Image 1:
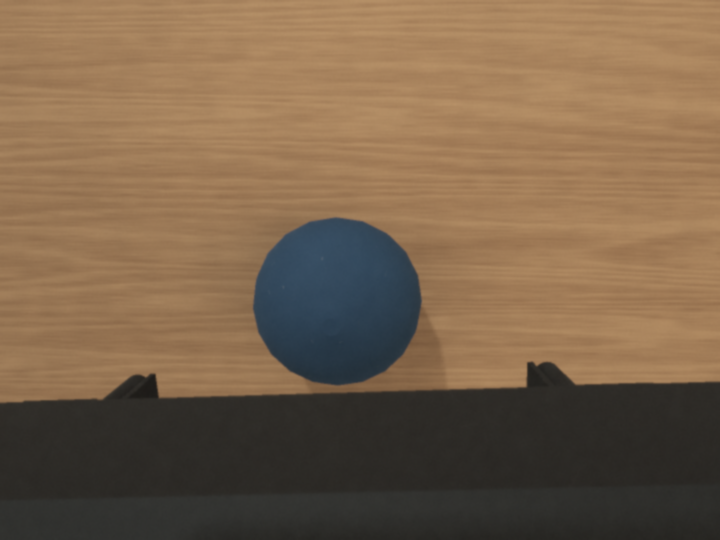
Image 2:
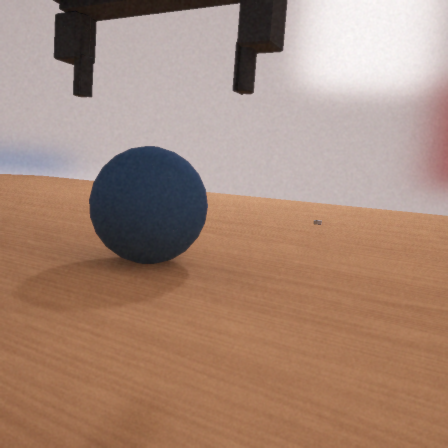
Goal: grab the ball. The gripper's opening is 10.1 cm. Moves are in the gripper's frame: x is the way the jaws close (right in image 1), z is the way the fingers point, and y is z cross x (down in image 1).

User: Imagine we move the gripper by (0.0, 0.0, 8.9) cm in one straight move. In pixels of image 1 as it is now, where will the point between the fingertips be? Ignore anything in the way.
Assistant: (352, 298)

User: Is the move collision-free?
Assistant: No.
